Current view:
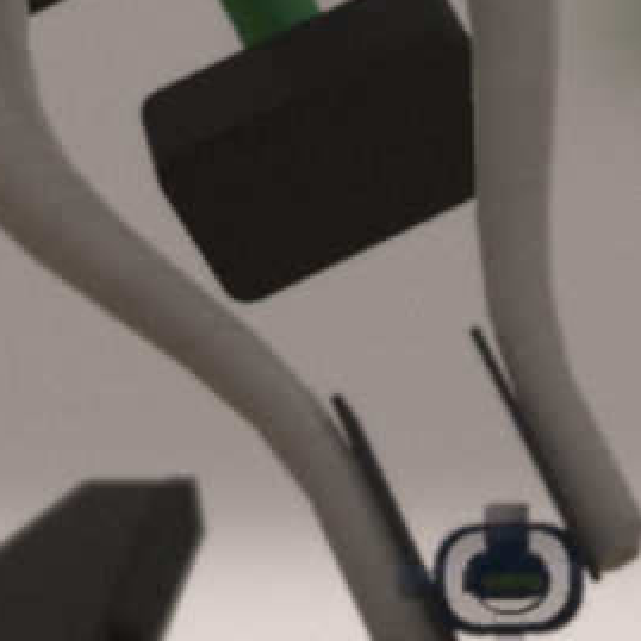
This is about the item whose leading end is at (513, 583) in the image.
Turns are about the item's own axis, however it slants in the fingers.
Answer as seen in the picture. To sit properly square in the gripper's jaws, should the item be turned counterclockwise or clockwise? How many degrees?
25° counterclockwise

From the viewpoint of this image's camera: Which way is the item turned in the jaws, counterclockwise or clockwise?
Clockwise

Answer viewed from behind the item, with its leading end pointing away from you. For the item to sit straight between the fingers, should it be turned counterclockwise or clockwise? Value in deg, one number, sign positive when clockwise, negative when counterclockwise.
25

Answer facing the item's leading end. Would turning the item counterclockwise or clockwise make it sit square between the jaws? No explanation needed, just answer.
Counterclockwise
